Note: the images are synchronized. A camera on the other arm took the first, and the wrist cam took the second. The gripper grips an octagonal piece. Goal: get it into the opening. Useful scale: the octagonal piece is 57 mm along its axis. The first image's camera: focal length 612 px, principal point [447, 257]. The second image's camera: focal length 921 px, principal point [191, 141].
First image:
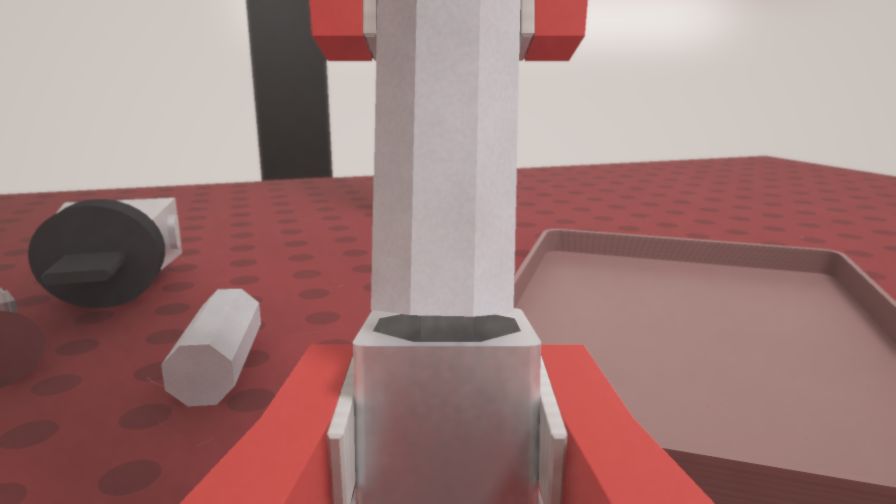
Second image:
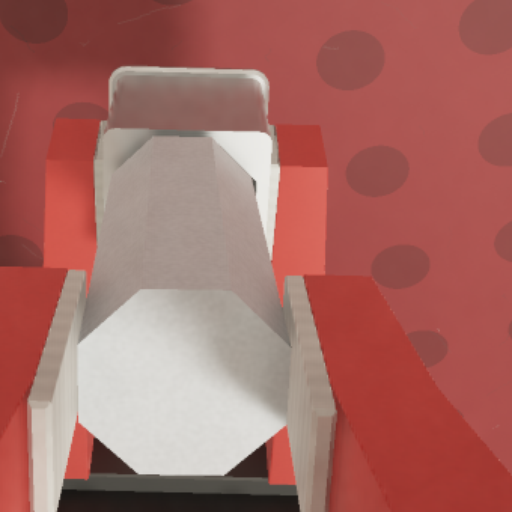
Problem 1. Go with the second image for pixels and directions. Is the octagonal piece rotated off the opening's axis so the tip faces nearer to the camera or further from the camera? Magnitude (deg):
6 deg further
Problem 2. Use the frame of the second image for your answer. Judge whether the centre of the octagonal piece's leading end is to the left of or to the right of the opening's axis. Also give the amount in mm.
1 mm left
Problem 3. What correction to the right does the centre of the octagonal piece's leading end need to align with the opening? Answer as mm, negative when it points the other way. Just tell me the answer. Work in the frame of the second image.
1
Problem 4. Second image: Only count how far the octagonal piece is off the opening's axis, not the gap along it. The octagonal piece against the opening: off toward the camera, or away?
toward the camera
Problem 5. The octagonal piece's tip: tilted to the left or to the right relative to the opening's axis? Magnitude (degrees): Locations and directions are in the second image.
1 deg left
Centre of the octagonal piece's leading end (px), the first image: [442, 308]
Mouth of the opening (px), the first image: [447, 324]
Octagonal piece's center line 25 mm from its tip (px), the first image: [445, 165]
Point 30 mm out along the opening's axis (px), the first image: [447, 147]
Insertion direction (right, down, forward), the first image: [0.00, 0.99, 0.11]
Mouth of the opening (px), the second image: [185, 206]
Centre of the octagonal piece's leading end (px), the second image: [181, 202]
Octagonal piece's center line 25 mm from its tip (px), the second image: [181, 264]
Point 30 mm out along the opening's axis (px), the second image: [182, 301]
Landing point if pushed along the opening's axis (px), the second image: [181, 196]
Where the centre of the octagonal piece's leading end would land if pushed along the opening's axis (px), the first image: [442, 322]
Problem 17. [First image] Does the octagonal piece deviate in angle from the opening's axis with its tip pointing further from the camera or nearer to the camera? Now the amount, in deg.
6 deg nearer
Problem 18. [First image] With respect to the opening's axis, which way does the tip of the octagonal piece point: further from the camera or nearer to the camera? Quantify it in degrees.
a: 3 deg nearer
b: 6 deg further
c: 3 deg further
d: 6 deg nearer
d
